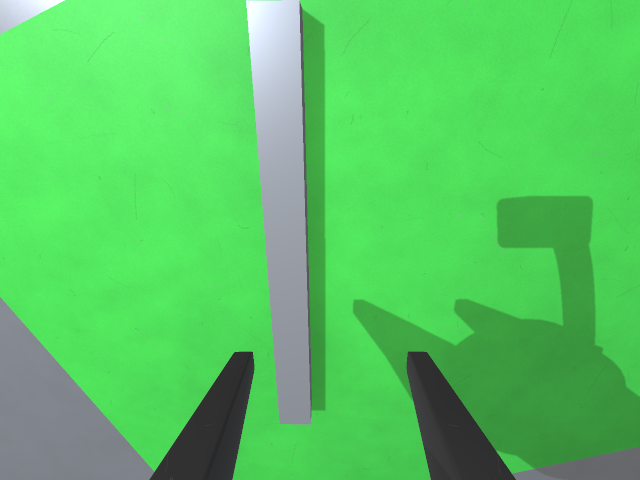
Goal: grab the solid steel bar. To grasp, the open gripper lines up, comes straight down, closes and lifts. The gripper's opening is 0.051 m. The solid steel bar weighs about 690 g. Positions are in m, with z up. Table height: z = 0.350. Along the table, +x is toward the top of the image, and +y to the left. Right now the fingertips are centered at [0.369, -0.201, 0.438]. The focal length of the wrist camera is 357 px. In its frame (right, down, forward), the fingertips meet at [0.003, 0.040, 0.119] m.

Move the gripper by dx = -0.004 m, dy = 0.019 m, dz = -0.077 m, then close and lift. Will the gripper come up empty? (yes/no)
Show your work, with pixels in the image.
Open fingertips: [245, 262] and [340, 261]
Their height above the table: 0.011 m
Way in: clear.
The fingers overlap it by 0.008 m from their tips.
Width at the pads: 0.020 m
Once gripped, the pads press on it head-on.
Weight: about 690 g
Center of mass: [288, 258], 0.001 m horizontally from the middle of where it's gripped
The pads can hold that.
Answer: no

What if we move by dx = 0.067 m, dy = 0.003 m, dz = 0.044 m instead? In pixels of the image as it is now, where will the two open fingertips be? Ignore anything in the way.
[138, 219] and [495, 215]

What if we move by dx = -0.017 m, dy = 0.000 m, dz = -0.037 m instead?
[272, 330] and [386, 329]

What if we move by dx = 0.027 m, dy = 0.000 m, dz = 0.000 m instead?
[247, 291] and [415, 290]

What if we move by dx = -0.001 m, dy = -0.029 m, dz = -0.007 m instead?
[338, 346] and [484, 346]
